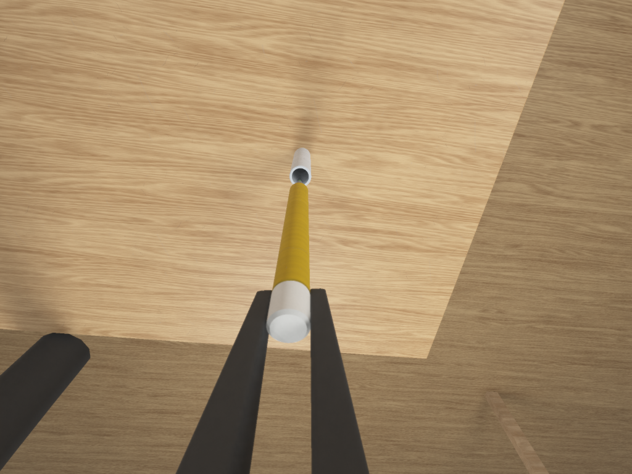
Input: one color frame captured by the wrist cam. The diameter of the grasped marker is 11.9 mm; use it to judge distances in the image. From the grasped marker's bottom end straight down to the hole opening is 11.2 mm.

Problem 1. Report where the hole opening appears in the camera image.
[300, 176]
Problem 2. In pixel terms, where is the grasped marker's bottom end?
[299, 180]
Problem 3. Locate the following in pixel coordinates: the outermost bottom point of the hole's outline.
[300, 185]
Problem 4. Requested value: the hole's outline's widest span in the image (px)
17
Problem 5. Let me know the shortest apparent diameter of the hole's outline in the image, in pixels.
17
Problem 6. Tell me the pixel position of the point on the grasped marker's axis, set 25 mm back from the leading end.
[298, 191]
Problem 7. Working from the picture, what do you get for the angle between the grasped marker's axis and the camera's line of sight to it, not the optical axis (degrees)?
15
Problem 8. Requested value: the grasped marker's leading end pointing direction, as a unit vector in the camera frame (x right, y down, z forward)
[-0.03, -0.43, 0.90]
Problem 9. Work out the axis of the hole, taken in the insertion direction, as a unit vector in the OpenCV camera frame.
[-0.02, -0.43, 0.90]
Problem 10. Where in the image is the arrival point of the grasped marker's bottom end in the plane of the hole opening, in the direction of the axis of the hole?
[300, 176]
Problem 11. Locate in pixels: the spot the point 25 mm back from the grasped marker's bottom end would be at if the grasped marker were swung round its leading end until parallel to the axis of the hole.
[298, 191]
